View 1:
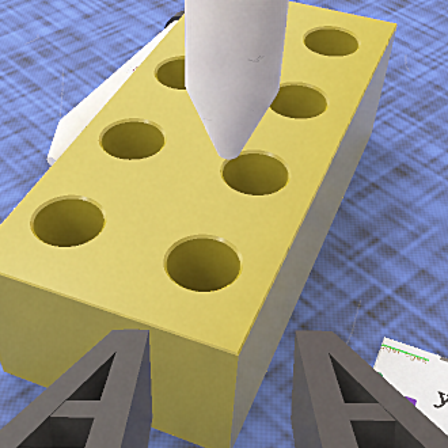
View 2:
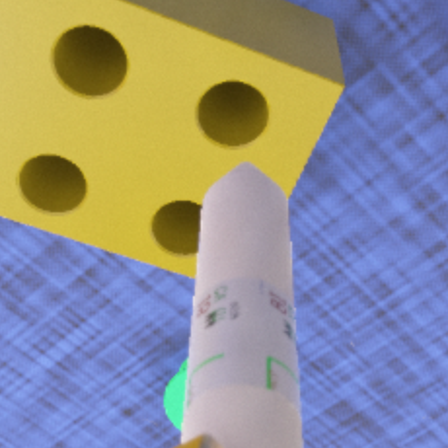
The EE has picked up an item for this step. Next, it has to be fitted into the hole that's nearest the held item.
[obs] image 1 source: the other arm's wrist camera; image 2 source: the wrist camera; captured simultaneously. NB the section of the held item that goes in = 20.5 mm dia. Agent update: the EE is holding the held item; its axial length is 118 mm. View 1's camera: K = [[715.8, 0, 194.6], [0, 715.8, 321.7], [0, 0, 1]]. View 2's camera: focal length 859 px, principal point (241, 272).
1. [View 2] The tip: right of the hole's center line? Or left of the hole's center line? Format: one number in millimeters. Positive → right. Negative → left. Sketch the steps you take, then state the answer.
Tip at (246, 170), hole at (233, 115)
Gap along the axis ≈ 42.0 mm
Pushed straight in, it lands at (247, 99)
Its miss has a component of 14.0 px right
Scale that way ≈ 3.39 px/mm
Offset = 14.0 / 3.39 = 4.1 mm
So: 4.1
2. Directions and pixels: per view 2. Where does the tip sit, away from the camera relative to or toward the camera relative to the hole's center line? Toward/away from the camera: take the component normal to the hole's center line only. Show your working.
View 2: tip at (246, 170), hole at (233, 115)
View 1: tip at (228, 152), hole at (203, 262)
Let g be the gap along the axis, d the offset away from view 2's camera, and s the offset to the right in view 2
s ≈ 4.1 mm
In view 2 it looks 13.6 mm out along the axis: 0.44 g + 0.9 d - 0.02 s = 13.6
In view 1 it looks 26.1 mm out along the axis: 0.7 g + 0.02 d - 0.72 s = 26.1
Solving: g = 41.7 mm, d = -5.2 mm
So: toward
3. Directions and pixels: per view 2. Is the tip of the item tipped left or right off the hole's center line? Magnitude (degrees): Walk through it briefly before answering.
Tip at (246, 170)
50 mm back along its center line: (244, 292)
If it were straight, that would be at (243, 291)
The difference has a component of 1.1 px right
At about 4.82 px/mm, that's 1.1 / 4.82 = 0.2 mm
Its rear end leans asin(0.2 / 50) = 0° that way
So: 0°
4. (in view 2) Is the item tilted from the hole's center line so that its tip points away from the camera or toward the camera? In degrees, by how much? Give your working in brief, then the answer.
Tip at (246, 170)
50 mm back along its center line: (244, 292)
If it were straight, that would be at (243, 291)
The difference has a component of 0.6 px away from the camera
At about 3.8 px/mm, that's 0.6 / 3.8 = 0.2 mm
Its rear end leans asin(0.2 / 50) = 0° that way
So: 0°
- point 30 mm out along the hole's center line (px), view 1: (205, 179)
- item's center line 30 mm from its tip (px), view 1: (234, 33)
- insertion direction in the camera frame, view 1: [-0.01, 0.63, 0.77]
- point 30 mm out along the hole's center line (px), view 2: (230, 165)
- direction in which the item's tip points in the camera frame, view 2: [0.01, -0.60, 0.80]
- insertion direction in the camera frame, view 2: [0.02, -0.60, 0.80]
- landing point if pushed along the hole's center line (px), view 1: (221, 273)
